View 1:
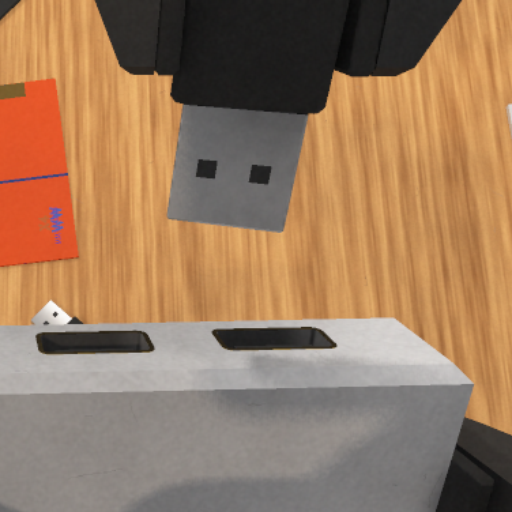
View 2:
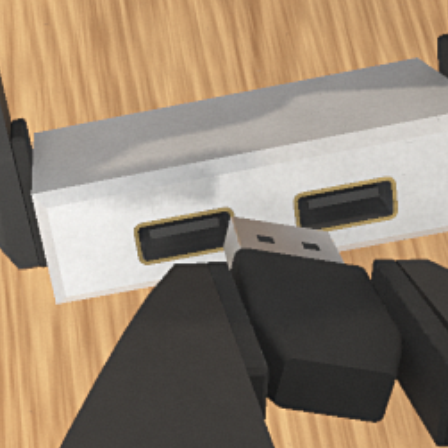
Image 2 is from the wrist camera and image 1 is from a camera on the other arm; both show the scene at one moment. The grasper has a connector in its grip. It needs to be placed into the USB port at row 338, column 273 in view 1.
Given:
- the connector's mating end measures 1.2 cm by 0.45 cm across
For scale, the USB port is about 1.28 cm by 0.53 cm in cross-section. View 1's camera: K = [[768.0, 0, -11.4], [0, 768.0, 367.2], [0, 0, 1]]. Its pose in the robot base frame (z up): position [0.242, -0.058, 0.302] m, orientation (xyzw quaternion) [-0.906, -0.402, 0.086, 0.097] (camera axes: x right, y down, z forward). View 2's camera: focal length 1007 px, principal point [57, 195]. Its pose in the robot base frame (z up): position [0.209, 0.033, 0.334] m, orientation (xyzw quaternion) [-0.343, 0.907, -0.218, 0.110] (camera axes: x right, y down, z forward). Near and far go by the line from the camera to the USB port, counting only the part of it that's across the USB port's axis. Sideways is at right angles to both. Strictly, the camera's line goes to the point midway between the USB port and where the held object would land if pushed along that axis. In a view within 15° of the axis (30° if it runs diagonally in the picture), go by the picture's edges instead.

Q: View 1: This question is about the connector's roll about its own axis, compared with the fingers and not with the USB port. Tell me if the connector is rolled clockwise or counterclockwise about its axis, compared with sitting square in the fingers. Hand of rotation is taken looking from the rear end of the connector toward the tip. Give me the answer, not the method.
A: clockwise

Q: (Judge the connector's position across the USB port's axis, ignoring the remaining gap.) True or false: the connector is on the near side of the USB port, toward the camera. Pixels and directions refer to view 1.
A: True

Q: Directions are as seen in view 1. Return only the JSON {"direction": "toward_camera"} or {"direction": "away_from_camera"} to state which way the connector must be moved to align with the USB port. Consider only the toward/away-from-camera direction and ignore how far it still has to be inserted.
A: {"direction": "away_from_camera"}

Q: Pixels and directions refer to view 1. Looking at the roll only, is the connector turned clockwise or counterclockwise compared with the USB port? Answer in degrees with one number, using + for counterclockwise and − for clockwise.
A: -20

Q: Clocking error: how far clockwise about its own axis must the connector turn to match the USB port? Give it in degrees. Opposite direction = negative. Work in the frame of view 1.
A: -20

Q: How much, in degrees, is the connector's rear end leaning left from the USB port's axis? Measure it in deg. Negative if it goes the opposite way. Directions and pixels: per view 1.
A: -3

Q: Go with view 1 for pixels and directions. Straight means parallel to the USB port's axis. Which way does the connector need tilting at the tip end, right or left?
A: Right
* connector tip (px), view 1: [224, 221]
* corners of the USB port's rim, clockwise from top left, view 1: [214, 331], [315, 329], [333, 346], [227, 348]
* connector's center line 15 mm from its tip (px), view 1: [251, 72]
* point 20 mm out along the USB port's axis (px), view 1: [300, 174]
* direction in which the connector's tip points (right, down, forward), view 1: [-0.04, 0.90, 0.44]
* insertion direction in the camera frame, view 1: [0.01, 0.90, 0.44]
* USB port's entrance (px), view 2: [185, 236]
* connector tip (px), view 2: [275, 240]
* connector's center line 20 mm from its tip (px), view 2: [307, 321]
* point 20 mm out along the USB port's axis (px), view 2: [207, 304]
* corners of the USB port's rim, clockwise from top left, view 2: [136, 227], [229, 210], [234, 244], [143, 262]
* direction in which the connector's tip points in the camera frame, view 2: [0.04, -0.37, 0.93]
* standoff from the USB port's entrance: 16.2 mm
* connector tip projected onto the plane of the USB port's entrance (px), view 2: [250, 191]
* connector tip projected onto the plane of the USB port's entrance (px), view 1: [206, 357]

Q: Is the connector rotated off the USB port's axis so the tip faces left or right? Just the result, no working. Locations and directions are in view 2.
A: right

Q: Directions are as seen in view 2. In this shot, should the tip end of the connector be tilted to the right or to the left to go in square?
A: It should be tilted to the left.
